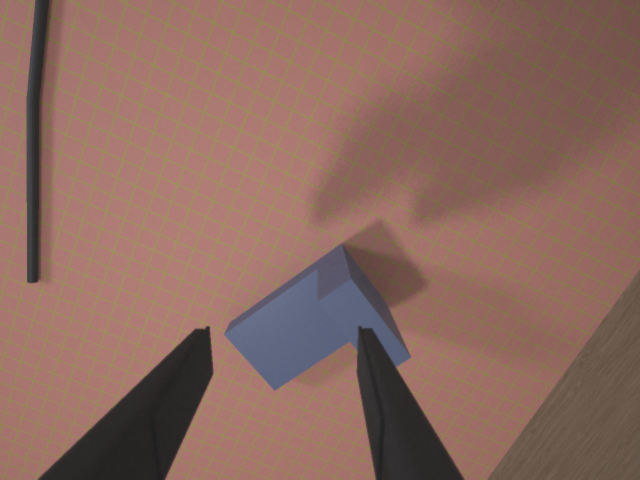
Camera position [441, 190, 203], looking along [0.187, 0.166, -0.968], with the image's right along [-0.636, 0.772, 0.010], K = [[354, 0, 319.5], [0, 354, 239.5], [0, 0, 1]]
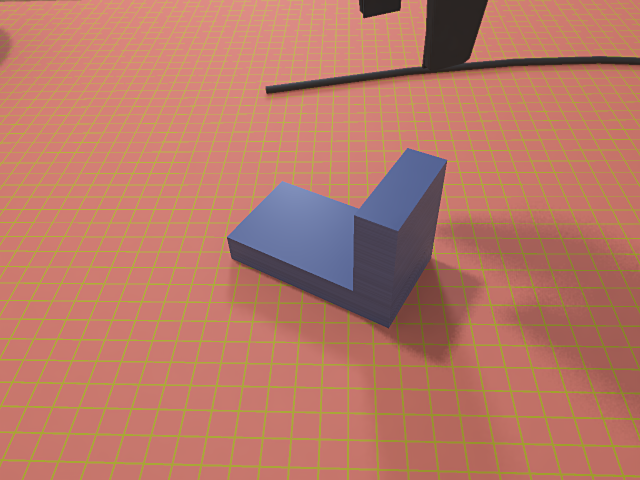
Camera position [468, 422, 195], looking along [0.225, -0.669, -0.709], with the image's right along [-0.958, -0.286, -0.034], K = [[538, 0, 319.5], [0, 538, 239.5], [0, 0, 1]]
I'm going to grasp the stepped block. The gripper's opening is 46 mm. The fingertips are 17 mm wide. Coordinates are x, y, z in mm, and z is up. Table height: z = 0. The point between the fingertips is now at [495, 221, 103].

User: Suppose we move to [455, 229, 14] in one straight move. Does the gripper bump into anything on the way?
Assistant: No

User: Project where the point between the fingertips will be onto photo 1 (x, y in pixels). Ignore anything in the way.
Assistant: [356, 216]

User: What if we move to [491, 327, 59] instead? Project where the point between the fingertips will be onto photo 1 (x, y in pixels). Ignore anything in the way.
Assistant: [470, 417]

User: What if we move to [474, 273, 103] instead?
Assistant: [449, 393]
